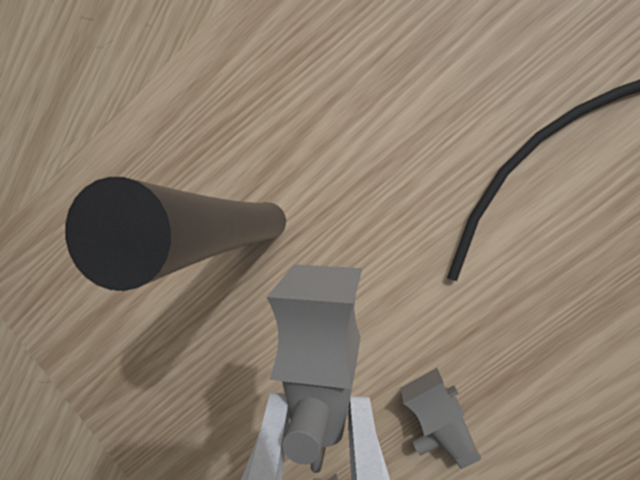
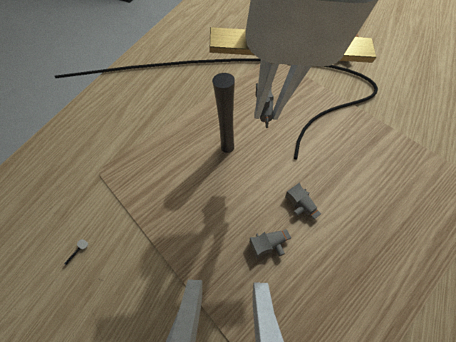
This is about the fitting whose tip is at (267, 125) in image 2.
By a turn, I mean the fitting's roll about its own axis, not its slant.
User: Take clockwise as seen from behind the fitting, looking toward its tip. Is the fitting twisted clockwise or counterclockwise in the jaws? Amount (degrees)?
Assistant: Clockwise, 9°

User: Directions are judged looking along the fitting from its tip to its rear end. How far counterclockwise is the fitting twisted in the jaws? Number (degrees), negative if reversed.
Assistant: +9

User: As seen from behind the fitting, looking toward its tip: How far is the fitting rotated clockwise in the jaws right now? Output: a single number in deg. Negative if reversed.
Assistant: +9
